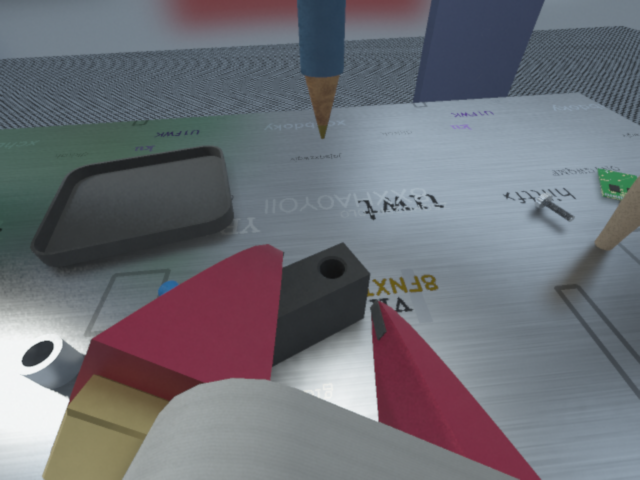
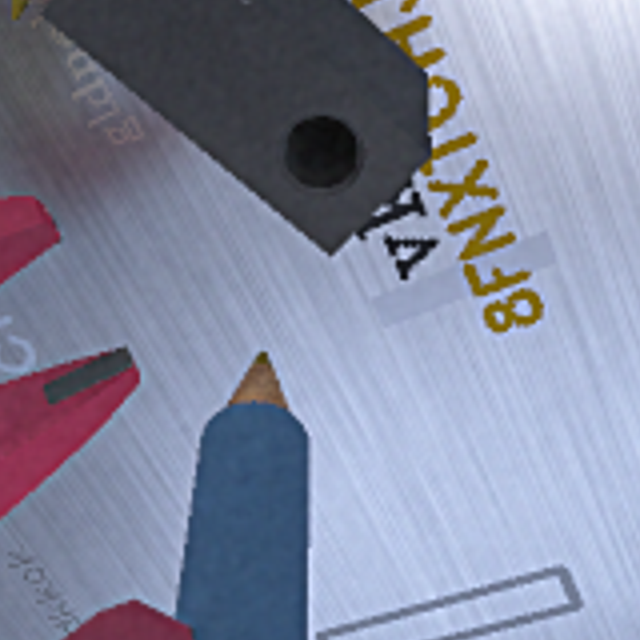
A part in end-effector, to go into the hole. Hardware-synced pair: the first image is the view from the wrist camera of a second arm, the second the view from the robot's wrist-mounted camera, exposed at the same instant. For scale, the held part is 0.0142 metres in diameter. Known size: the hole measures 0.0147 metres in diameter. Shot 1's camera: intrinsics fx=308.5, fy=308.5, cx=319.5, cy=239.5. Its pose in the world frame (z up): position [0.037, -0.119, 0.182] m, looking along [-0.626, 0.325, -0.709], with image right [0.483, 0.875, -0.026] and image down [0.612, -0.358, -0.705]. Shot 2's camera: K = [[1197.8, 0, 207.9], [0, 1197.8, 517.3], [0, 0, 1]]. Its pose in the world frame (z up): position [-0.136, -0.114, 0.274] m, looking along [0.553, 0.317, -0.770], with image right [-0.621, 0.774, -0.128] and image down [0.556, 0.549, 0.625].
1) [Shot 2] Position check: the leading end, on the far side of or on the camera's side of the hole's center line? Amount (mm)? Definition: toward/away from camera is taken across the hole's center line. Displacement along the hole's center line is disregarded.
2.1 mm to the camera's side
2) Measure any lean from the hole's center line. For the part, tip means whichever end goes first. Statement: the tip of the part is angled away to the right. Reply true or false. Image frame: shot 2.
false
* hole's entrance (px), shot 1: (332, 267)
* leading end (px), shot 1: (322, 138)
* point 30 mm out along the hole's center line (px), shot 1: (332, 228)
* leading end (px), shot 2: (262, 355)
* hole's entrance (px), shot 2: (320, 155)
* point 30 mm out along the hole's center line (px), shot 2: (311, 222)
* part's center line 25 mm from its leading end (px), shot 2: (254, 457)
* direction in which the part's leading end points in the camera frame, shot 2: [0.08, -0.62, 0.78]
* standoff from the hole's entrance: 79.4 mm
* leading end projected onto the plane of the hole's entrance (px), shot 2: (300, 142)
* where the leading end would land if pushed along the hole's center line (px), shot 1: (325, 271)
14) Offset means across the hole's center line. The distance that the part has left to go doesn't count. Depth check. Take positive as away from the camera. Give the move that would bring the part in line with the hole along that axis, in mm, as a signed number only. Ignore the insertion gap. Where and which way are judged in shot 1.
+2.8
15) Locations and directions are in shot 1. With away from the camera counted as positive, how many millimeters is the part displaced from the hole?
-2.8 mm
